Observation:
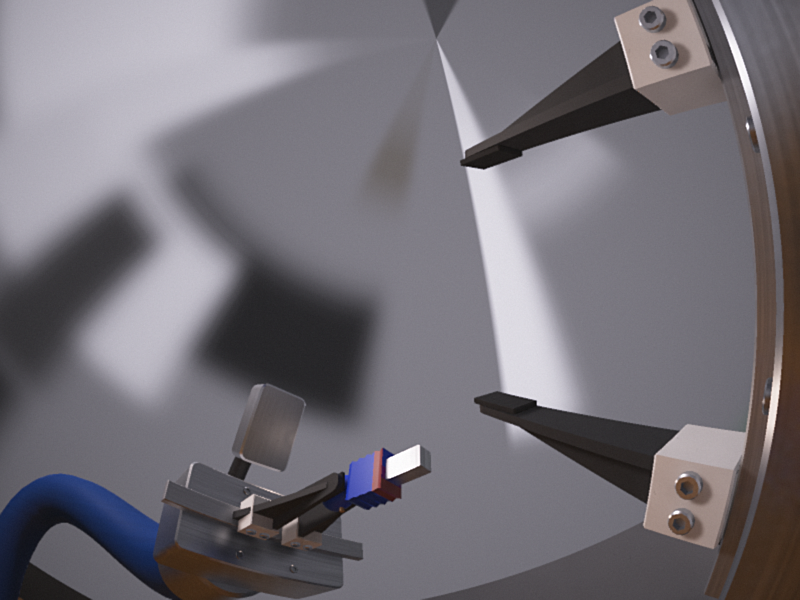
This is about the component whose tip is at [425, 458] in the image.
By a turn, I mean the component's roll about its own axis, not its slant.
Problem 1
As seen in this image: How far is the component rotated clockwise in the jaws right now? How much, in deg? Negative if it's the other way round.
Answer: 6

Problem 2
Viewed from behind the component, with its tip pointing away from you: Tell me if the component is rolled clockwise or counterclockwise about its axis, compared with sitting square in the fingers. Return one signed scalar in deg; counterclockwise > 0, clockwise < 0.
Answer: 6
